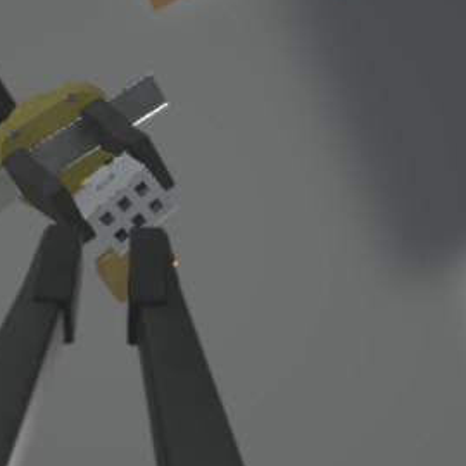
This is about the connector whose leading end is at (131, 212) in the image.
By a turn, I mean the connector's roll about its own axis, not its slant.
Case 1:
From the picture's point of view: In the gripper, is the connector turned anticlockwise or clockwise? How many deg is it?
9° anticlockwise
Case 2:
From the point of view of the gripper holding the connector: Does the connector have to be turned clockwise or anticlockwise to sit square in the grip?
Anticlockwise
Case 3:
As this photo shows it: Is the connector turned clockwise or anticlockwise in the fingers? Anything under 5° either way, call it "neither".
Anticlockwise
